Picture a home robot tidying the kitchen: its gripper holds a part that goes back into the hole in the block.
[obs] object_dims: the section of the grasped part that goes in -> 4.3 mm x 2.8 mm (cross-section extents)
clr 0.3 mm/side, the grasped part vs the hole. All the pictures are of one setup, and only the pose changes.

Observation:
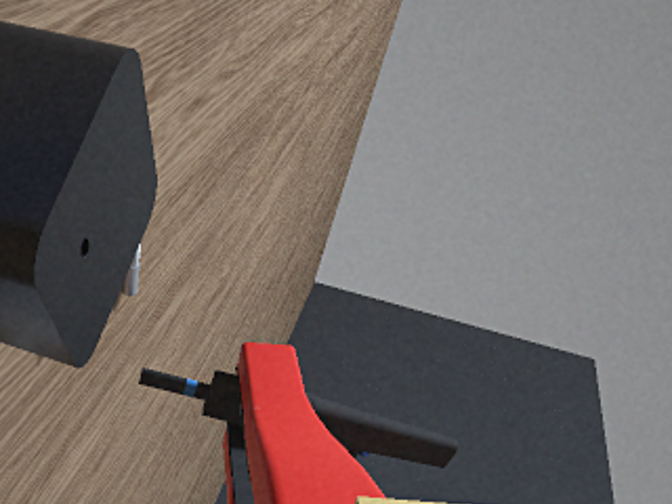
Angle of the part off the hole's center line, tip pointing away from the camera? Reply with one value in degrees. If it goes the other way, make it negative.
-12.8
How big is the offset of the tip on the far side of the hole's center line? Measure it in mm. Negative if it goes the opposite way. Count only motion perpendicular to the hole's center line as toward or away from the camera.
+22.3
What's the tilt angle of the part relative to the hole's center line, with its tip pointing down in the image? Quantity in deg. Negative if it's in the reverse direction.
+3.3
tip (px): (140, 375)
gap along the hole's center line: 12.9 mm

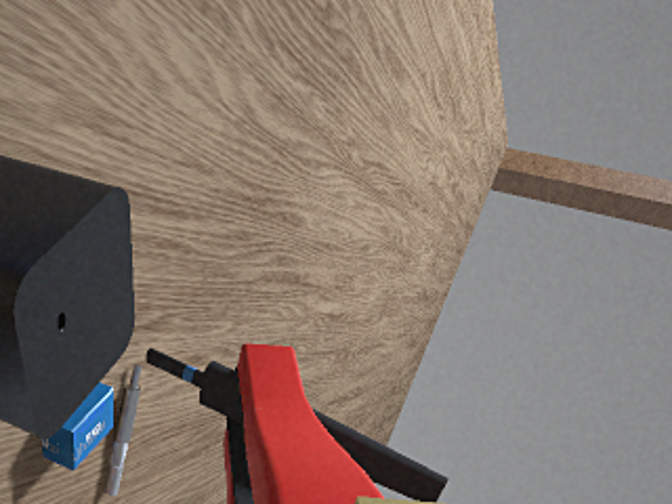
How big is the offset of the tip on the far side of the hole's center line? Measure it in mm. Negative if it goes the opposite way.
+1.8
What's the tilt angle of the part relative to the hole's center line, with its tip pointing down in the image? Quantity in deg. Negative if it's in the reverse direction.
-4.5
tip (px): (148, 355)
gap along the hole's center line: 23.2 mm

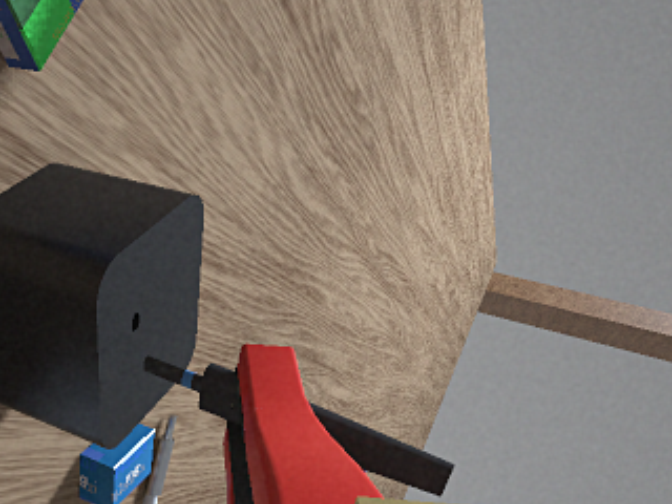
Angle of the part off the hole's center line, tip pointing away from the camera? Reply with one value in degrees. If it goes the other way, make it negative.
-1.4
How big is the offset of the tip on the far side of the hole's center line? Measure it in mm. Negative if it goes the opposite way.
-1.4
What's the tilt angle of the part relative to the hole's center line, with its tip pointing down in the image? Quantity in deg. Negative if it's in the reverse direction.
-1.9
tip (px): (146, 363)
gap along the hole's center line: 6.6 mm

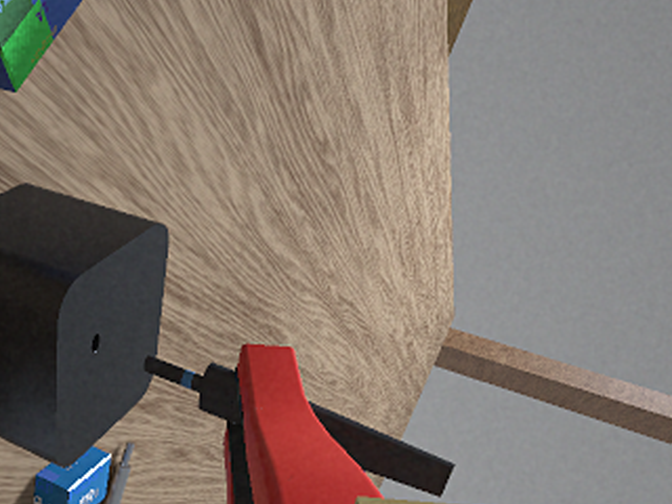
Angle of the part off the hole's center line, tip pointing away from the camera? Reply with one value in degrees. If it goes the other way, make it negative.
0.0
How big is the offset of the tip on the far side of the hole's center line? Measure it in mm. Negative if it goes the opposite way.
0.0
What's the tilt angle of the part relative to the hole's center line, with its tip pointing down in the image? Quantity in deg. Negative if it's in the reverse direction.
0.0
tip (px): (146, 363)
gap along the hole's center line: 13.9 mm

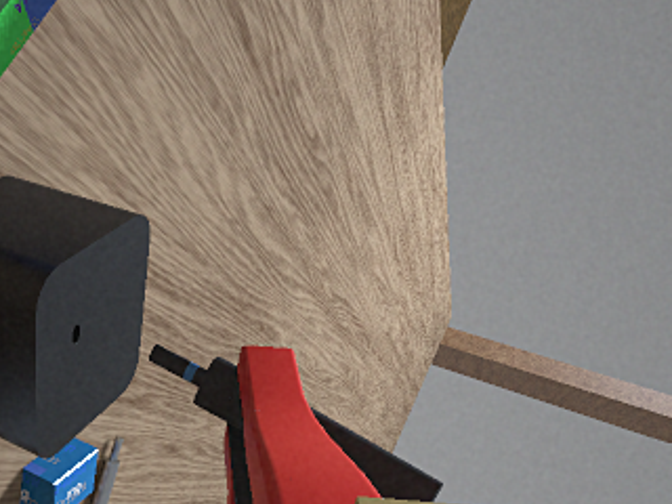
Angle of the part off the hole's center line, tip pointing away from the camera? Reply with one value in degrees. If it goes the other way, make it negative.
+5.1
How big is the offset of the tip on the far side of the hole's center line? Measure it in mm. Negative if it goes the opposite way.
+3.9
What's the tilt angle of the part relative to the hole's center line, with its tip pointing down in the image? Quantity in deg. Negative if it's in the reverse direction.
-6.1
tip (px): (153, 352)
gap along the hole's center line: 18.5 mm
